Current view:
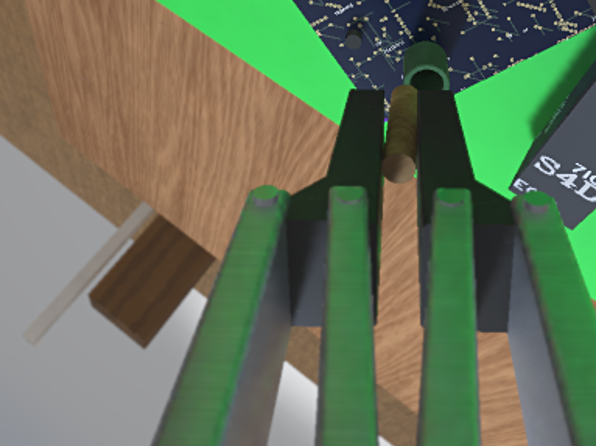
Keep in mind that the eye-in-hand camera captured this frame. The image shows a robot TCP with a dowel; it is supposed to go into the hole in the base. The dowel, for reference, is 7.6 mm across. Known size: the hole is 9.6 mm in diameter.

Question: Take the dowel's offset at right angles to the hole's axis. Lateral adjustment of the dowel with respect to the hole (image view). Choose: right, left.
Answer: Right
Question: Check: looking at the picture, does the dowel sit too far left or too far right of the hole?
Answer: Too far left
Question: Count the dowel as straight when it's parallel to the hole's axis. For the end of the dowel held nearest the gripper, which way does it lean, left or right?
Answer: left
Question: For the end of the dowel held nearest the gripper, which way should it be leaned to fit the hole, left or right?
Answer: right
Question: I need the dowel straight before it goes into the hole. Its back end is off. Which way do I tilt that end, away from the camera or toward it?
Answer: Away from the camera.
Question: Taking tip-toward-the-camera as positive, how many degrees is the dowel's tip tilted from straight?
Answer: -7 degrees
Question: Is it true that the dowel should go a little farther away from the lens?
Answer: Yes
